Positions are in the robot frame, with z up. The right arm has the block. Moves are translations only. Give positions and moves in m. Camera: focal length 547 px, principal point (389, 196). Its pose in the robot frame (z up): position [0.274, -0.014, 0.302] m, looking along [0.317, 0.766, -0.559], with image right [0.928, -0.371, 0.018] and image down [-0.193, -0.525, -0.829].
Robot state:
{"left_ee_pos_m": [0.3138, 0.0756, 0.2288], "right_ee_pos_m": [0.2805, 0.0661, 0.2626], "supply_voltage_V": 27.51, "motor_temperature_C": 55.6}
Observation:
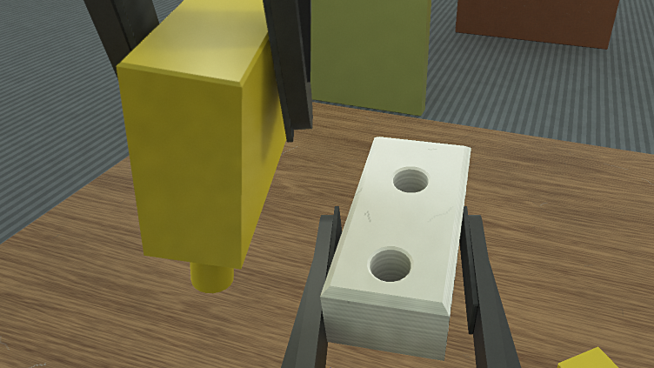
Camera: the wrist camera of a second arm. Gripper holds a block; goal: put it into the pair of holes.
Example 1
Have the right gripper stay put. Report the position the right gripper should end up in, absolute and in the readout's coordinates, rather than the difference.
[0.2805, 0.0661, 0.2626]
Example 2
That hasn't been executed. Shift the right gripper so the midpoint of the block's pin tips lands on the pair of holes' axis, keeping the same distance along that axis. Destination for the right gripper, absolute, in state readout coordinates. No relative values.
[0.3121, 0.0597, 0.2644]
